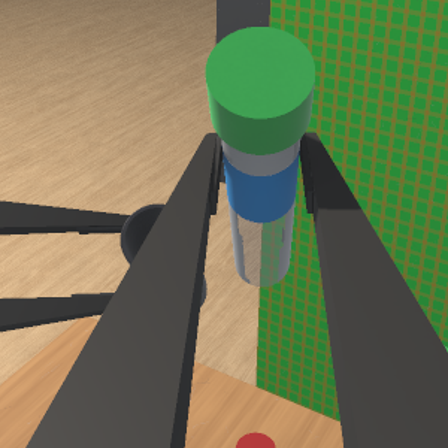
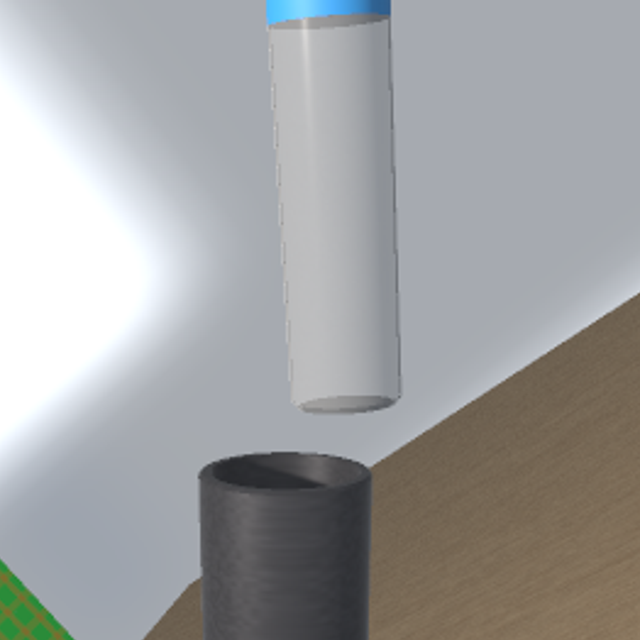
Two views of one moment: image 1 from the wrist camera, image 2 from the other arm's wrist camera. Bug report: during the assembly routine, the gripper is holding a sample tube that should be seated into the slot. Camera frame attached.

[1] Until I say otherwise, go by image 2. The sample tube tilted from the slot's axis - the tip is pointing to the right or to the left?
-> Right

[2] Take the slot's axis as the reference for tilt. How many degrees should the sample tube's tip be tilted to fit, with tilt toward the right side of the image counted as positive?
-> -4°

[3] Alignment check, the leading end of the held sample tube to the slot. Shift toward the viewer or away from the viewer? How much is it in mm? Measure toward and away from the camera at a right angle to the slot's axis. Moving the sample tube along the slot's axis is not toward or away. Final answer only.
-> Toward, 33 mm

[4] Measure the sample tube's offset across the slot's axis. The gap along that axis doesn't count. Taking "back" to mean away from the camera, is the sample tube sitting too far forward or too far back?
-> too far back

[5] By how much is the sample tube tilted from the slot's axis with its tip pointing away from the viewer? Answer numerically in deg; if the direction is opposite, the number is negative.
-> 0

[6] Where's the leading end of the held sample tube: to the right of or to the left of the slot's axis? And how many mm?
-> Right, 8 mm
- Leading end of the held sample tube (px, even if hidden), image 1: (262, 261)
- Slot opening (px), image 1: (155, 237)
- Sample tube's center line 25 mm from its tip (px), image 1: (261, 230)
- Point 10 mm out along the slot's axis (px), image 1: (151, 226)
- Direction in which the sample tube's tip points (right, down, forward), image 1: [0.00, 0.49, 0.87]
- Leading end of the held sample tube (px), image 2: (346, 404)
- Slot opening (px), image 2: (285, 470)
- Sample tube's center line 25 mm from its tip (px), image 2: (338, 227)
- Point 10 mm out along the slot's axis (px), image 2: (285, 390)
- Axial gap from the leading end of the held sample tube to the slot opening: 2 mm
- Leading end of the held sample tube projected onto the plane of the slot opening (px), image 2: (346, 420)
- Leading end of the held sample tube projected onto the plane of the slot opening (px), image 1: (262, 263)

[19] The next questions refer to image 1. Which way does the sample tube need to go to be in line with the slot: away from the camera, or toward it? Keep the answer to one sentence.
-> It needs to go away from the camera.

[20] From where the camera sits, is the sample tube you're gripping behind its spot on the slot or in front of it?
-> In front

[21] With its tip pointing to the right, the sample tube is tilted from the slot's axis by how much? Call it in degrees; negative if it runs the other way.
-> -1
